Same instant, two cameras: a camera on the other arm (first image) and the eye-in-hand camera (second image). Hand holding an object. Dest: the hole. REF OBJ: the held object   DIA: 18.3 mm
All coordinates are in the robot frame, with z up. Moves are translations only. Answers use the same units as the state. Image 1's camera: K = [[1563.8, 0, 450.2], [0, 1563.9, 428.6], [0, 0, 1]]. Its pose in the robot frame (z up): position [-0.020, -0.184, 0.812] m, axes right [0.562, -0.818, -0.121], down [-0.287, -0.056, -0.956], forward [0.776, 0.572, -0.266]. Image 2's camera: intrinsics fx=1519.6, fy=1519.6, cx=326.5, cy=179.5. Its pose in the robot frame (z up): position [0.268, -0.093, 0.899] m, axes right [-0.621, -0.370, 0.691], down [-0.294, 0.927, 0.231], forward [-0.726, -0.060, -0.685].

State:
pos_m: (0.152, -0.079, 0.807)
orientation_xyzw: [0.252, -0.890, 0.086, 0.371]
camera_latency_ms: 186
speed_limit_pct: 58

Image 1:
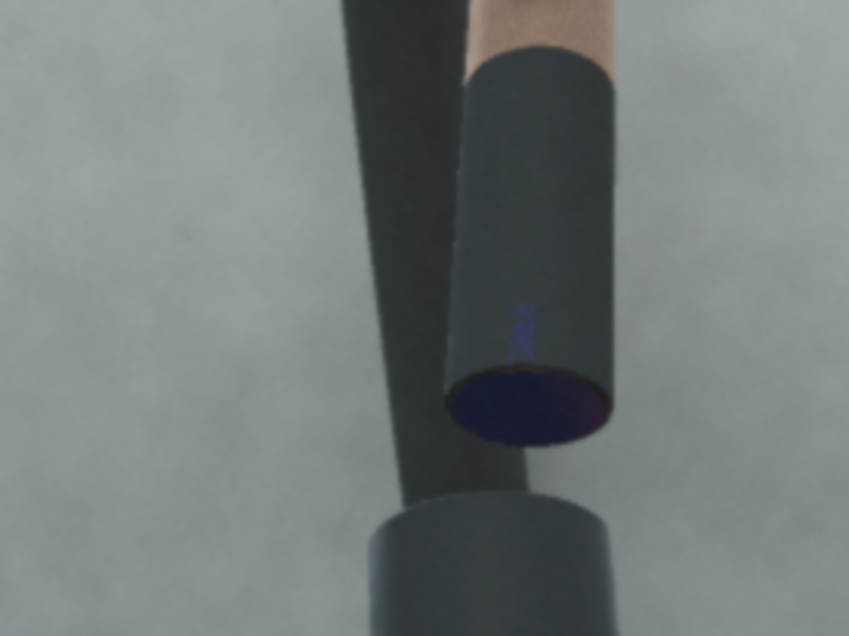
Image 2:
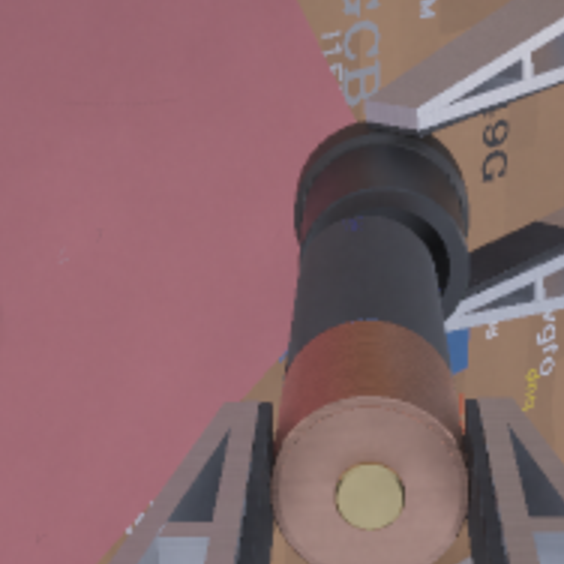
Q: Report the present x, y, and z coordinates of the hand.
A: (0.152, -0.079, 0.807)

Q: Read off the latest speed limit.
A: 58%
